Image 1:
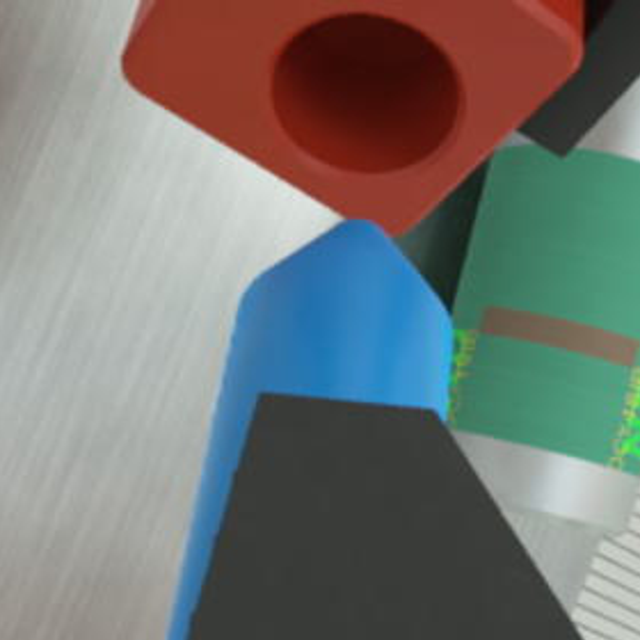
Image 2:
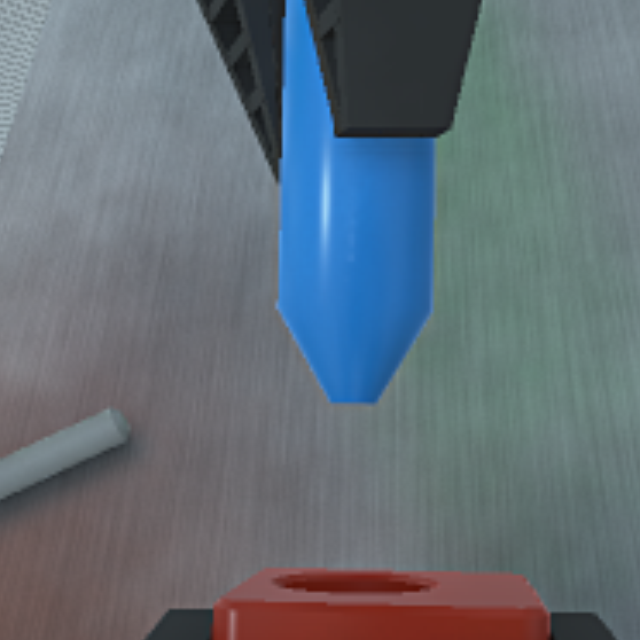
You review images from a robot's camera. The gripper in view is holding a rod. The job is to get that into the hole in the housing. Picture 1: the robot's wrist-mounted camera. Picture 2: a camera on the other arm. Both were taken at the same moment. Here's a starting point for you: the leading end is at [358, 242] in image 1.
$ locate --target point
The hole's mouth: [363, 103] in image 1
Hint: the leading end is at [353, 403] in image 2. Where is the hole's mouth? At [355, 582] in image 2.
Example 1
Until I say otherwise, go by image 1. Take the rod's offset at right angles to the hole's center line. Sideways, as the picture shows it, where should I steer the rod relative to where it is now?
Further left
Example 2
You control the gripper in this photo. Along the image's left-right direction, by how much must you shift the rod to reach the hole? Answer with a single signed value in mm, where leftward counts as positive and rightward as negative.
+1.8 mm
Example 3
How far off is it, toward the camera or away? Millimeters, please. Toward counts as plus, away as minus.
+2.1 mm
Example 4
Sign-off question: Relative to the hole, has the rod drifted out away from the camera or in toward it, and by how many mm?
In toward the camera, 2.1 mm
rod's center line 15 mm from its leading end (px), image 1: [341, 347]
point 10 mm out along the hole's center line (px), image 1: [354, 160]
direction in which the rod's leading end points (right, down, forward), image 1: [0.12, -0.83, 0.55]
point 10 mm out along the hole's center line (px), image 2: [357, 511]
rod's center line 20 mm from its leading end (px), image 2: [356, 262]
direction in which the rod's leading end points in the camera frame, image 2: [-0.02, 1.00, -0.04]
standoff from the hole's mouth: 25.2 mm
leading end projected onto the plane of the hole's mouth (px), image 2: [349, 584]
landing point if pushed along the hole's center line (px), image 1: [381, 91]
